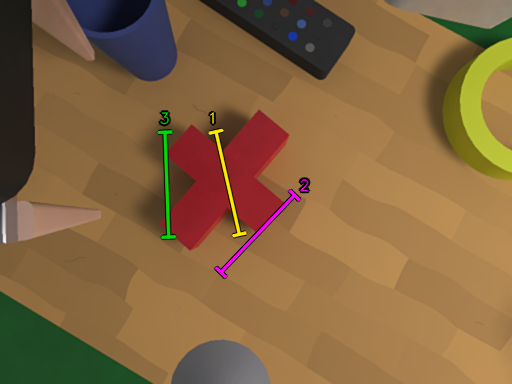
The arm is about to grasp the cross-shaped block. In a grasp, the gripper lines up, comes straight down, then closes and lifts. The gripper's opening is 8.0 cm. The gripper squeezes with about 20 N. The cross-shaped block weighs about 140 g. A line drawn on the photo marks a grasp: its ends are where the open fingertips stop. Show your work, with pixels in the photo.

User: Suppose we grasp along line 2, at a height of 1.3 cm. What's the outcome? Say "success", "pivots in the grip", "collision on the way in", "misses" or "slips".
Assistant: Open fingertips: (220, 272) and (294, 195)
Way in: clear.
The fingers overlap it by 2.0 cm from their tips.
Width at the pads: 2.8 cm
Once gripped, the pads press on it head-on.
Weight: about 140 g
Center of mass: (227, 181), 4.3 cm horizontally from the middle of where it's gripped
The pads can hold that.
Answer: success
